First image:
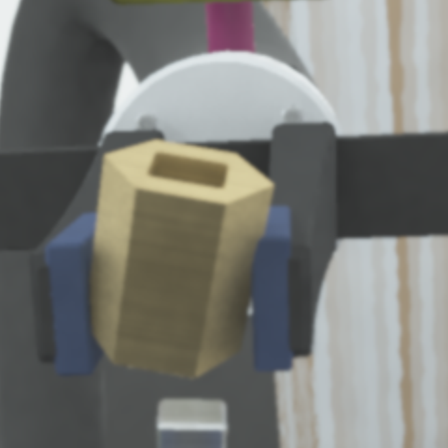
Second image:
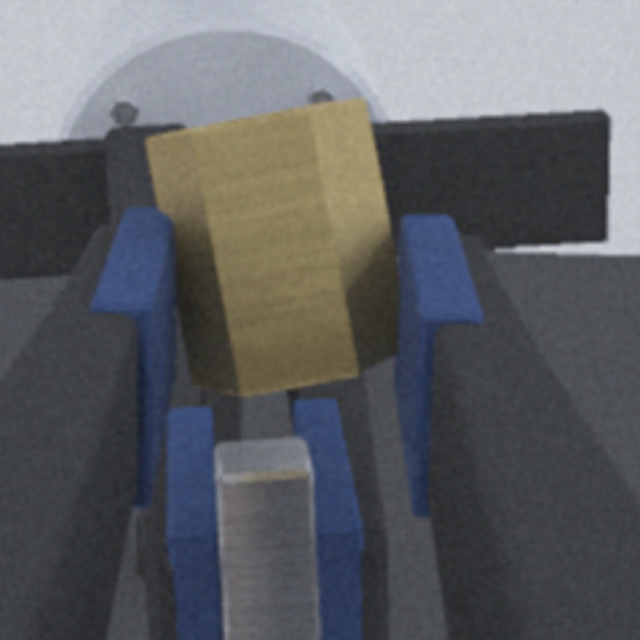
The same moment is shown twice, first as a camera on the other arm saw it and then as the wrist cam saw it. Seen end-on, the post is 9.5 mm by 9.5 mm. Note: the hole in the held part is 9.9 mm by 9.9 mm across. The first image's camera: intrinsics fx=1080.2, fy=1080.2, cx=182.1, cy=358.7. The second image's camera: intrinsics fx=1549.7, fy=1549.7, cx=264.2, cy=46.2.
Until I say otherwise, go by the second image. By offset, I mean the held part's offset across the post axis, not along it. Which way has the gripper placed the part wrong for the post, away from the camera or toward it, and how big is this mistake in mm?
Toward the camera, 2.3 mm.

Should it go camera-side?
No.

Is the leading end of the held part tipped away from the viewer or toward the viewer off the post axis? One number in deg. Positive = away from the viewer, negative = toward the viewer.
-8
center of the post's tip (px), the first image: [192, 411]
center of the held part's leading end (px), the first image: [162, 338]
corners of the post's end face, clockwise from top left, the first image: [163, 399], [221, 400], [222, 423], [161, 422]
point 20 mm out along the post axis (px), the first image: [194, 273]
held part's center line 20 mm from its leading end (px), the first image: [183, 205]
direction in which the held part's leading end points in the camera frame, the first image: [-0.14, 0.86, 0.49]
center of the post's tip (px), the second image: [262, 455]
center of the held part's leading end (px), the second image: [302, 366]
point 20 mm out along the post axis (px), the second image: [252, 262]
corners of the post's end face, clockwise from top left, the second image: [220, 442], [299, 437], [306, 468], [222, 474]
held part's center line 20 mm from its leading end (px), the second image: [264, 166]
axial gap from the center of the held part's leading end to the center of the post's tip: 0.0098 m
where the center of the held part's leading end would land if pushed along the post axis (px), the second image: [306, 462]
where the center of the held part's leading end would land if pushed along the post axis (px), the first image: [162, 403]
